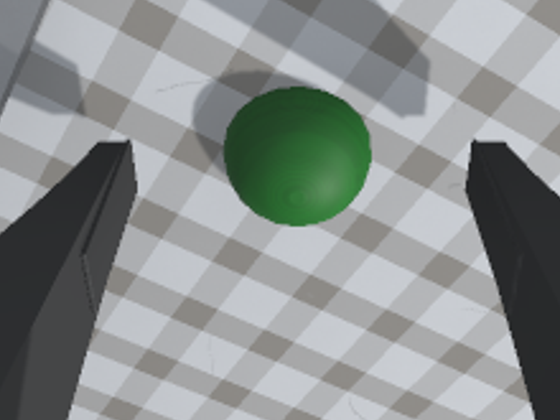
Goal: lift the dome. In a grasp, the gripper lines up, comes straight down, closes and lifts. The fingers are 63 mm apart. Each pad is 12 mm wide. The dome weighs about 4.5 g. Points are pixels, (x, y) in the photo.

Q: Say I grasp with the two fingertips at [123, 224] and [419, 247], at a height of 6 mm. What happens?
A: A finger catches its edge, and pushes it aside.
